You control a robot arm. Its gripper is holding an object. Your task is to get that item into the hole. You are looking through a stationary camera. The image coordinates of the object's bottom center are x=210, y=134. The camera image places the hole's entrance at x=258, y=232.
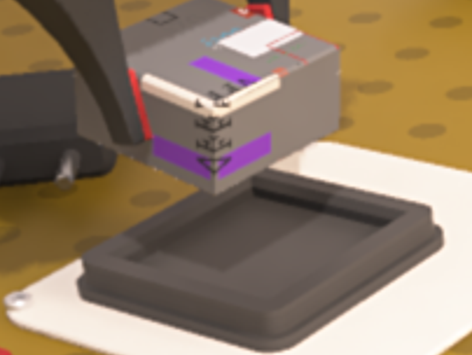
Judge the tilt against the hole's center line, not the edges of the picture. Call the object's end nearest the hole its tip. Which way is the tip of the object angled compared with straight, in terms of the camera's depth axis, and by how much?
Away from the camera, 6°

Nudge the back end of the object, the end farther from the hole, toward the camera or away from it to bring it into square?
Away from it

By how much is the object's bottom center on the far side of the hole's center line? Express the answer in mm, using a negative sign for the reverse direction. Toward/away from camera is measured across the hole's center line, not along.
+6.9

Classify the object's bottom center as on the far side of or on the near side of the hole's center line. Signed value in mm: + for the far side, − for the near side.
+6.9

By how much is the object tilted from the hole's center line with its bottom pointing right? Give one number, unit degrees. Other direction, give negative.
-7

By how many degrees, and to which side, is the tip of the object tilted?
7° to the left
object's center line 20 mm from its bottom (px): x=208, y=52
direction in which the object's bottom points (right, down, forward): [-0.07, 0.85, 0.53]
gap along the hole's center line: 22.5 mm
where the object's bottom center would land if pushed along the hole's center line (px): x=224, y=225
